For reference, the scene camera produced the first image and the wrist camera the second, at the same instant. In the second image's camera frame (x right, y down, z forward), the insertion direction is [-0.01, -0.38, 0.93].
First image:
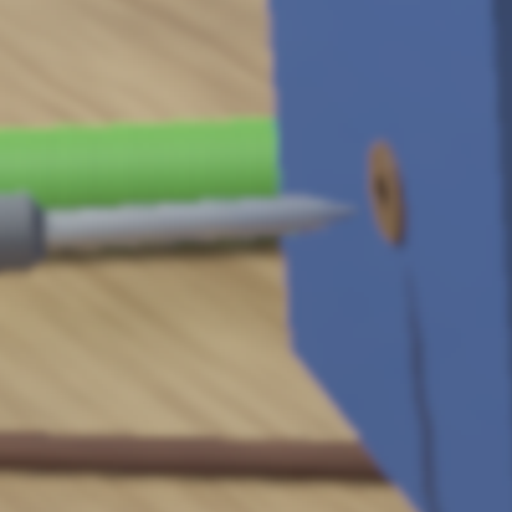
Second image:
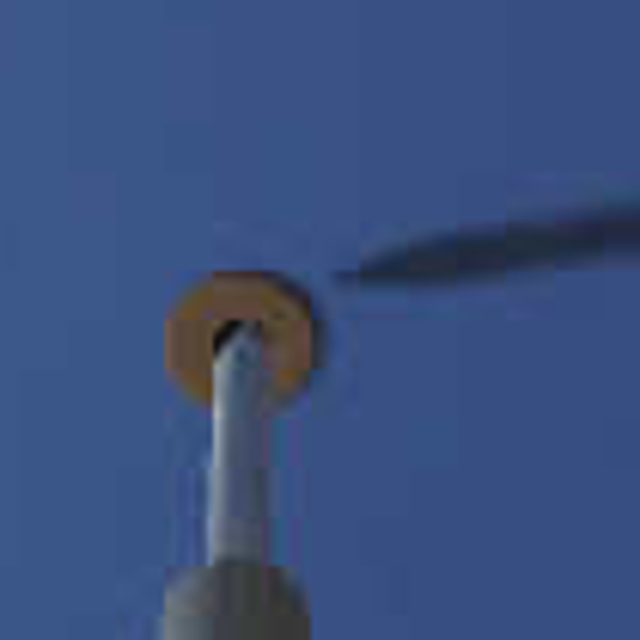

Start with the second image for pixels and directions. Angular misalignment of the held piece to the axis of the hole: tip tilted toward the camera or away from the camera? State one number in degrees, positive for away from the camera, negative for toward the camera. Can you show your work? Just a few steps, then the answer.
If it were straight, the held piece would be seen about 21° from end-on
It's seen about 29° from end-on
Its tail end leans 29 - 21 = 8° away from the camera, so its tip points toward the camera
=> -8
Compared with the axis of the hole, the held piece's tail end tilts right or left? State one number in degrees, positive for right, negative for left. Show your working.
Tip at (246, 323)
30 mm back along its center line: (239, 524)
If it were straight, that would be at (264, 474)
The difference has a component of 31.1 px left
At about 13.89 px/mm, that's 31.1 / 13.89 = 2.2 mm
Its tail end leans asin(2.2 / 30) = 4° that way, so its tip points right
=> -4
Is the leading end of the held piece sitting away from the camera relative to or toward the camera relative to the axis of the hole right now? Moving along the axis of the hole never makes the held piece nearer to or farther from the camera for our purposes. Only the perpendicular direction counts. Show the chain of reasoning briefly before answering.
The second image: tip at (246, 323), hole at (241, 347)
The first image: tip at (358, 211), hole at (382, 193)
Let g be the gap along the axis, d the offset away from the second image's camera, and s the offset to the right in the second image
s ≈ 0.7 mm
In the second image it looks -1.9 mm out along the axis: 0.37 g + 0.93 d = -1.9
In the first image it looks 3.4 mm out along the axis: 0.97 g + 0.25 d + 0.07 s = 3.4
Solving: g = 4.4 mm, d = -3.8 mm
=> toward
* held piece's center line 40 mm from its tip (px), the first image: (39, 232)
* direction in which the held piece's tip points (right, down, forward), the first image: [0.97, -0.04, 0.24]
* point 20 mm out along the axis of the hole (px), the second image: (251, 441)
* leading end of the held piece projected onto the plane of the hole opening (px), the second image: (244, 304)
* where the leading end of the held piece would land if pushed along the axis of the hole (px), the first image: (392, 205)
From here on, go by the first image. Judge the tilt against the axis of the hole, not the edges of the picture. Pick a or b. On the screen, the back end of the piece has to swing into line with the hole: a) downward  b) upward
a
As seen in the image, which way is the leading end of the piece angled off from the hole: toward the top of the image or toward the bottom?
bottom
